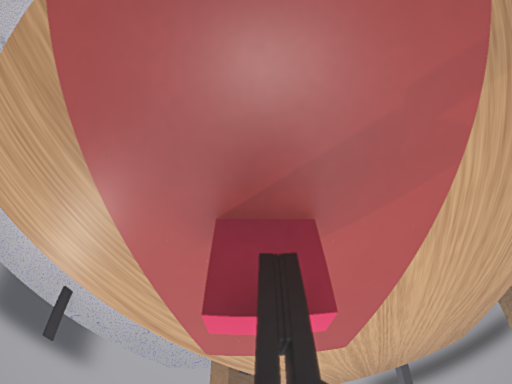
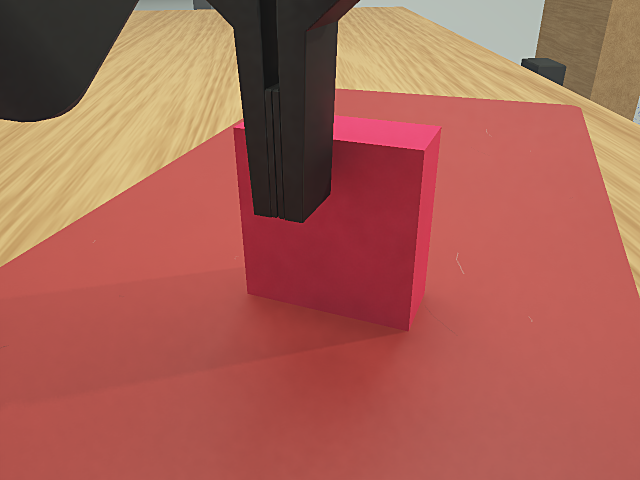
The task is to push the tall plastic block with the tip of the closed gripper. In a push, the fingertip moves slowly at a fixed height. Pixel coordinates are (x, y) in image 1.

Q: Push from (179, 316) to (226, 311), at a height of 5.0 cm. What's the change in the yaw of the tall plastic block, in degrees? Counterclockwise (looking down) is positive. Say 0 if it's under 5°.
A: 0
